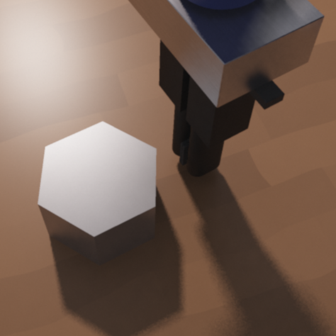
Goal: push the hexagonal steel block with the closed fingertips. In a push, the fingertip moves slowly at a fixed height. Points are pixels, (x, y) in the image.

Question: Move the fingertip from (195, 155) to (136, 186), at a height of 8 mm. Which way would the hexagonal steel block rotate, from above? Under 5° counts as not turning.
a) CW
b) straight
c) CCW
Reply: b
